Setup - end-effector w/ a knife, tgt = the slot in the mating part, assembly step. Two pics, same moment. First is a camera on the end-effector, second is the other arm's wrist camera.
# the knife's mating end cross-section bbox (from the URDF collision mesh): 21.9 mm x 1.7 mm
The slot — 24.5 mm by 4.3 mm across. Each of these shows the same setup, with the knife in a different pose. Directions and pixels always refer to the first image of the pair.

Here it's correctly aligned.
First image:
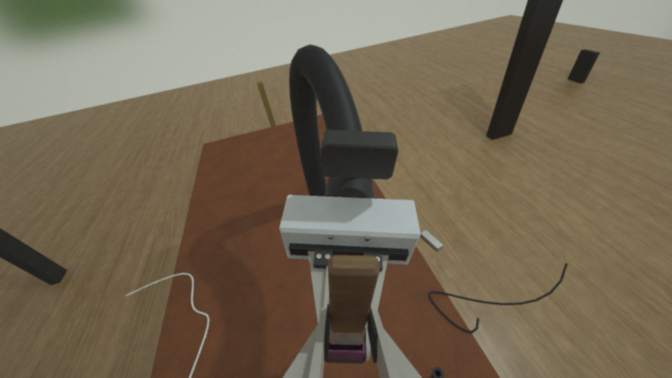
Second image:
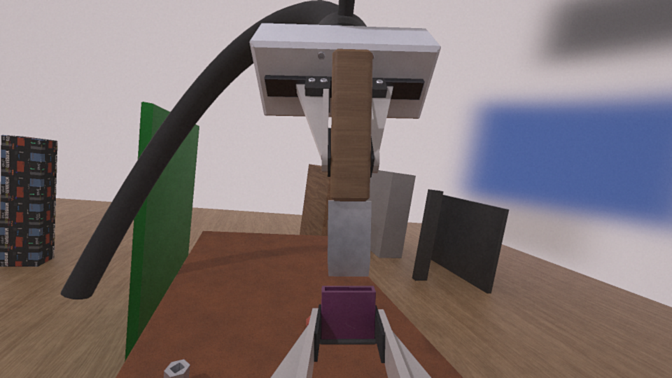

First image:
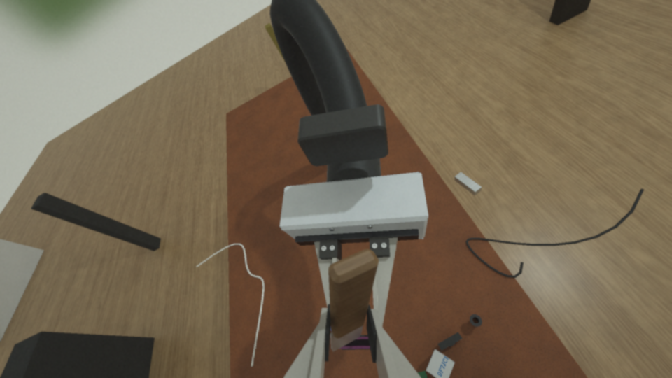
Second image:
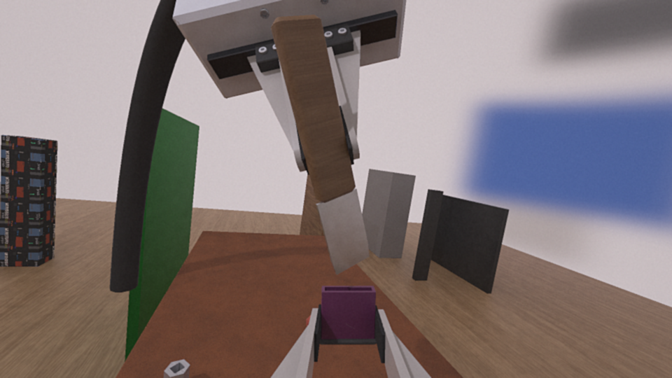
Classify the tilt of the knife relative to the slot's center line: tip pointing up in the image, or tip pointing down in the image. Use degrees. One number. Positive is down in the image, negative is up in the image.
+15
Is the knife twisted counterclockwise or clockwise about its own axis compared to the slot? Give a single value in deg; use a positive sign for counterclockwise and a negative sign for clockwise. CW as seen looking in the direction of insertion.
+27
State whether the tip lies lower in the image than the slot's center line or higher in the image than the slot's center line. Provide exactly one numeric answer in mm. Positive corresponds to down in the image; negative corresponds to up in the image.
0
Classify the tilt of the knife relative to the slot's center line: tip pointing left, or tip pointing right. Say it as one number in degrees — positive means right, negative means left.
-13
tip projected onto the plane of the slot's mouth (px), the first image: (349,343)

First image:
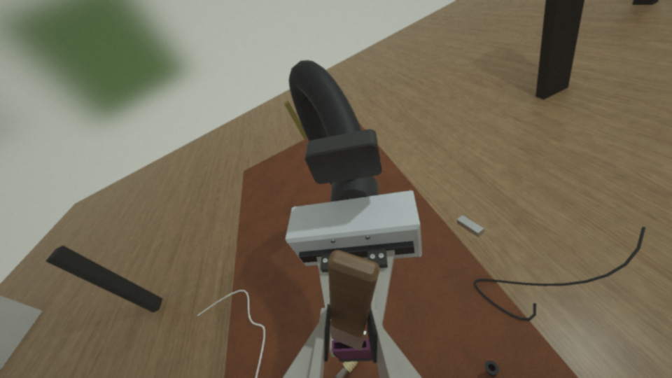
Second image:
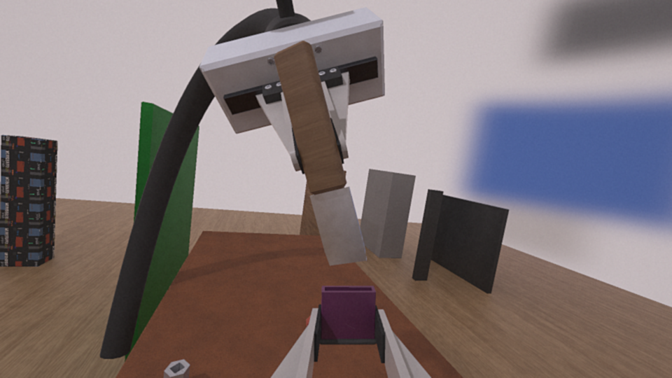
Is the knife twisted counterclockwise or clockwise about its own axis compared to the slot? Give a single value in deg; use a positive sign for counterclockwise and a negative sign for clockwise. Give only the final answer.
-20
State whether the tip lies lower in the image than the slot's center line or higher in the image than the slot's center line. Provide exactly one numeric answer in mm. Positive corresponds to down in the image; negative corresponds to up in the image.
+2
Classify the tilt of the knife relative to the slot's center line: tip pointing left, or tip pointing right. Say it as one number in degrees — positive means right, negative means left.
-15
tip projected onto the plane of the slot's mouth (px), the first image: (350,348)

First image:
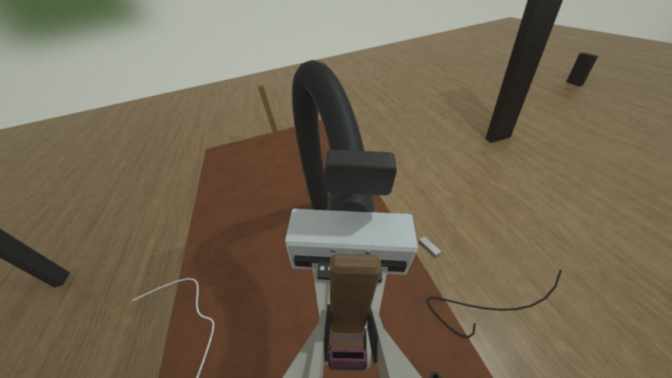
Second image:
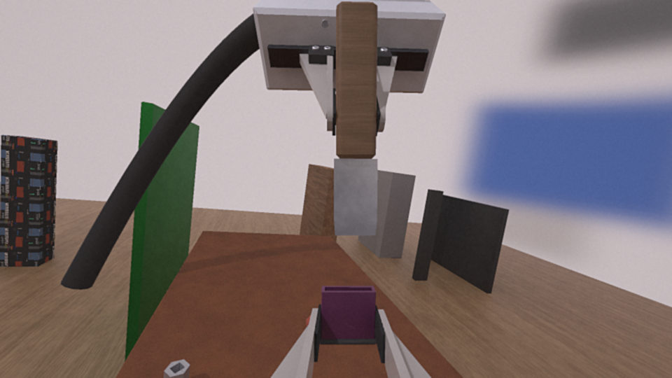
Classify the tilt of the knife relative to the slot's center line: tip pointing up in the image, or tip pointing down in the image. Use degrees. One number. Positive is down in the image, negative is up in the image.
0
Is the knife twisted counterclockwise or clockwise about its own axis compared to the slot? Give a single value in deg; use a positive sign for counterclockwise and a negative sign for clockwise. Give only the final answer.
0
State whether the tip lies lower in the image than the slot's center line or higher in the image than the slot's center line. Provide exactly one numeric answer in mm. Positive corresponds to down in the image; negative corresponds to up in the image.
0
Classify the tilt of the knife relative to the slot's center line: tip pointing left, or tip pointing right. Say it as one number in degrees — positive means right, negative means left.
-1
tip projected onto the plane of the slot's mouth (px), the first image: (343,354)

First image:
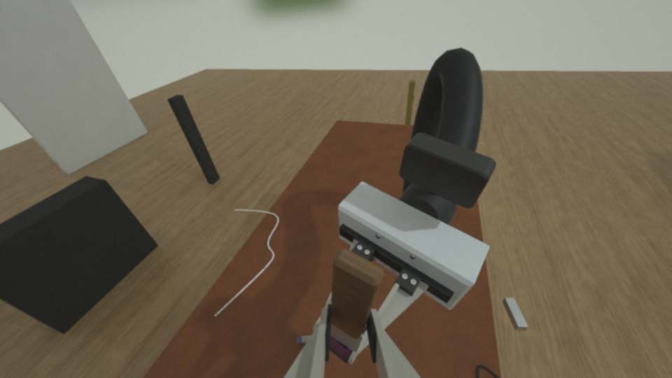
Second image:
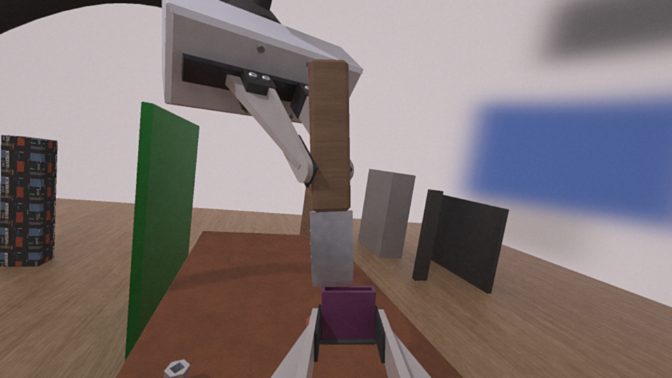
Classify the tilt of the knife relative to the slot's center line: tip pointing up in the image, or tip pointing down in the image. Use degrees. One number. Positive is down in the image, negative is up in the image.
0
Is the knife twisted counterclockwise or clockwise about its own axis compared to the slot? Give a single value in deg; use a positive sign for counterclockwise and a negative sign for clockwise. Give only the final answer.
+5
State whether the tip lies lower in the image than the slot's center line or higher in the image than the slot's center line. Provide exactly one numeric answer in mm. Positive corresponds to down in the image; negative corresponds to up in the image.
+6
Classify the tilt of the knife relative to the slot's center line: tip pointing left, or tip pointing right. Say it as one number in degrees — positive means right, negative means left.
-2
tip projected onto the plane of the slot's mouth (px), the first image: (342,343)
